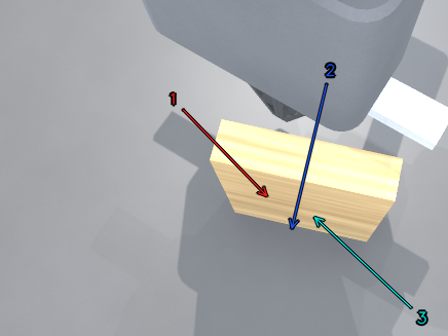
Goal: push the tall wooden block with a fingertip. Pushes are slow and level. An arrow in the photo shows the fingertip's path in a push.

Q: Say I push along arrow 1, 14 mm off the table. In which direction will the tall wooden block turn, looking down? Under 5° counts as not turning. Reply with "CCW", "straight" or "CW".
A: CCW
